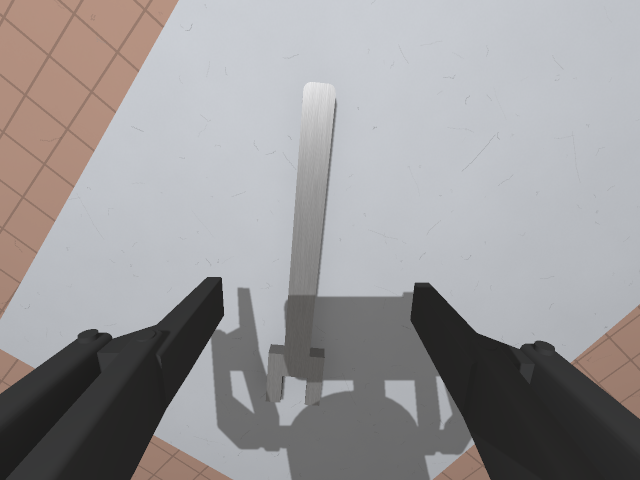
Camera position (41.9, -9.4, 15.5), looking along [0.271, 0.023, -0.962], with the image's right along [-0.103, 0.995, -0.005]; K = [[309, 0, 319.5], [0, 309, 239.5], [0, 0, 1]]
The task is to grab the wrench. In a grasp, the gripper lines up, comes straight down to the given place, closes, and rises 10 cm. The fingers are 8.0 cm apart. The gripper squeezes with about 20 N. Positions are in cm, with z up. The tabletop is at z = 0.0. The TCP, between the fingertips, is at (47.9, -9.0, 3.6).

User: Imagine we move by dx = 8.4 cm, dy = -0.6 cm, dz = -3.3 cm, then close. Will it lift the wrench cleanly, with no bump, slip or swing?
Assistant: Yes.

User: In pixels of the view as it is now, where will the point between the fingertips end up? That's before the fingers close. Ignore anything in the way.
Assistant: (295, 400)

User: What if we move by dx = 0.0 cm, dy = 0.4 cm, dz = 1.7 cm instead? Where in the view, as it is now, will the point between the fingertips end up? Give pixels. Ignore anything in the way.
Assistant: (326, 320)
